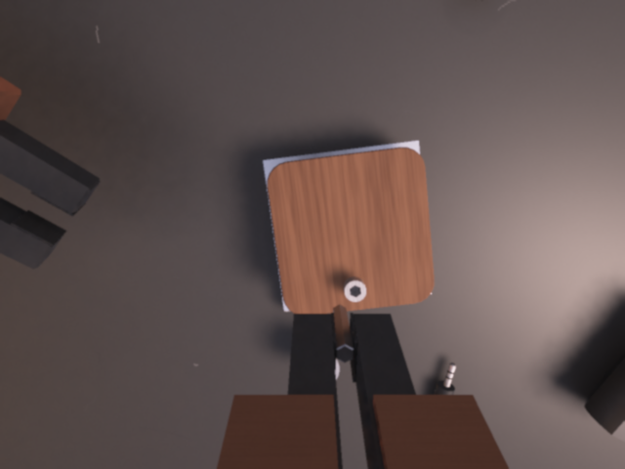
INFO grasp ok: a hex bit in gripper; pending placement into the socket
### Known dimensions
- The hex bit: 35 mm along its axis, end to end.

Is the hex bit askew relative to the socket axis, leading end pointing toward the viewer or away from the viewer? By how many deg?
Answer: away, 1°

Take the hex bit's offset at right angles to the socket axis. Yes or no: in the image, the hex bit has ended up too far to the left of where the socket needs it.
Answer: Yes

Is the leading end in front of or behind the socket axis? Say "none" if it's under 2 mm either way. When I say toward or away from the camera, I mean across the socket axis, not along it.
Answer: in front

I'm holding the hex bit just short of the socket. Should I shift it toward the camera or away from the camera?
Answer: I should shift it away from the camera.
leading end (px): (339, 311)
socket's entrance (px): (355, 291)
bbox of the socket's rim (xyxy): [349, 285, 361, 297]
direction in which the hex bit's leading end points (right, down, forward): [0.03, -0.13, 0.99]
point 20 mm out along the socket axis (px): (359, 306)
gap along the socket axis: 39.9 mm
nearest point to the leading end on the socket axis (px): (365, 325)
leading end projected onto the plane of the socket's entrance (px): (335, 280)
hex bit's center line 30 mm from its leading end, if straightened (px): (344, 349)
